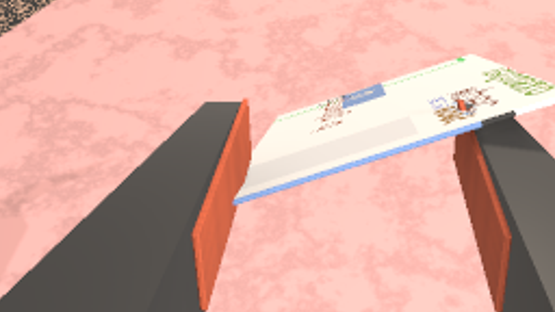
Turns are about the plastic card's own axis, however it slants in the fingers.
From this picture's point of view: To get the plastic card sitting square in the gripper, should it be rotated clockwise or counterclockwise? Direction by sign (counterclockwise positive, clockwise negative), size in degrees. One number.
-19
